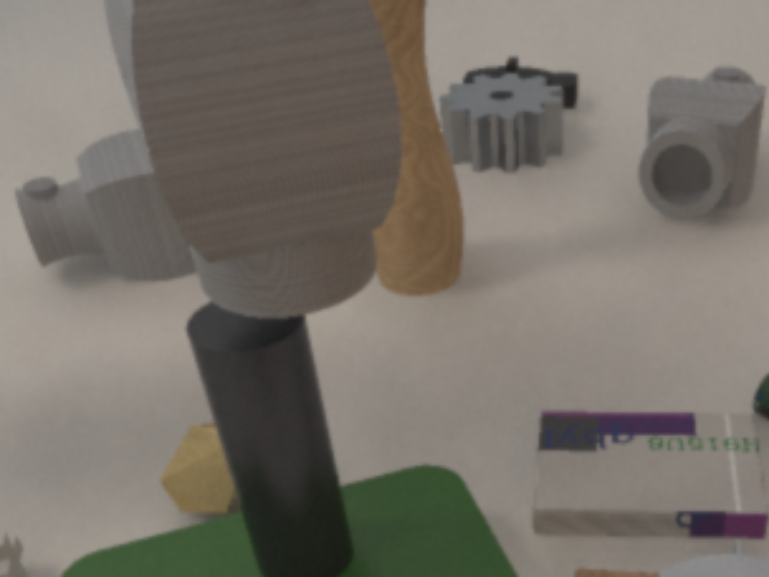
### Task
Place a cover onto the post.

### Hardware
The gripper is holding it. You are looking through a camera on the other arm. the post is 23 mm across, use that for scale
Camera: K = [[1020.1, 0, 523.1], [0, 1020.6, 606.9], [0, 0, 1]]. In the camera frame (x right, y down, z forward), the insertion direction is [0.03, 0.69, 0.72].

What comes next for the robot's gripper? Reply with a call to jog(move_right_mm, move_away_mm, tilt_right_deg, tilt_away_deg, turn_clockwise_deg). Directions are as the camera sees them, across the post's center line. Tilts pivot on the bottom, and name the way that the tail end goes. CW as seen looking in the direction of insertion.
jog(-10.3, 0.2, 0, 2, 0)
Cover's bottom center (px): (289, 270)
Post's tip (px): (245, 320)
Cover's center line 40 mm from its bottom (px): (242, 45)
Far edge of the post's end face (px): (240, 292)
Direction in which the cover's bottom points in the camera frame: [0.02, 0.67, 0.74]
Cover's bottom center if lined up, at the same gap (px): (235, 279)
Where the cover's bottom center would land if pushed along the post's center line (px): (298, 311)
